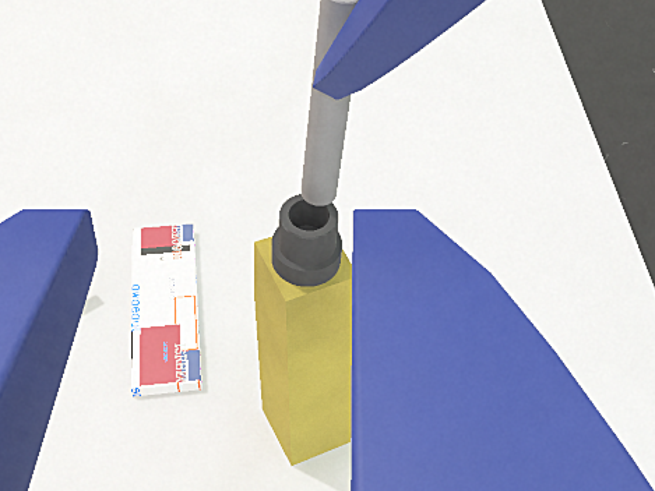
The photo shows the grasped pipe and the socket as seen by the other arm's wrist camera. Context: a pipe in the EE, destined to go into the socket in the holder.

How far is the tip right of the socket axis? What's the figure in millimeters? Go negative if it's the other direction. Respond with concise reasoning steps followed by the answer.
Tip at [318, 192], socket at [309, 214]
Gap along the axis ≈ 0.4 mm
Pushed straight in, it lands at [318, 193]
Its miss has a component of 8.0 px right
Scale that way ≈ 3.36 px/mm
Offset = 8.0 / 3.36 = 2.4 mm
Answer: +2.4

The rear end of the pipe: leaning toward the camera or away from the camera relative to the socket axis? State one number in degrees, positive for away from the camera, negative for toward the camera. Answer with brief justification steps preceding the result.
Tip at [318, 192]
50 mm back along its center line: [334, 62]
If it were straight, that would be at [328, 65]
The difference has a component of 3.1 px away from the camera
At about 2.59 px/mm, that's 3.1 / 2.59 = 1.2 mm
Its rear end leans asin(1.2 / 50) = 1° that way, so its tip points toward the camera
Answer: +1

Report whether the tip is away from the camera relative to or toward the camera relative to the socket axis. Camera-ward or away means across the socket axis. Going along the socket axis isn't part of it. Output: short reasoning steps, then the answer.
Tip at [318, 192], socket at [309, 214]
Gap along the axis ≈ 0.4 mm
Pushed straight in, it lands at [318, 193]
Its miss has a component of 22.3 px away from the camera
Scale that way ≈ 2.55 px/mm
Offset = 22.3 / 2.55 = 8.7 mm
Answer: away

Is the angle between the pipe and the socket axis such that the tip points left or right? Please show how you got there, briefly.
Tip at [318, 192]
50 mm back along its center line: [334, 62]
If it were straight, that would be at [328, 65]
The difference has a component of 6.1 px right
At about 3.86 px/mm, that's 6.1 / 3.86 = 1.6 mm
Its rear end leans asin(1.6 / 50) = 2° that way, so its tip points left
Answer: left
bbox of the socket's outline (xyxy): [288, 199, 329, 230]
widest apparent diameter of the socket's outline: 41 px
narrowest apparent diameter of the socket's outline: 31 px
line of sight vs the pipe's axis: 43°
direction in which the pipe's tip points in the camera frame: [-0.11, 0.61, 0.78]
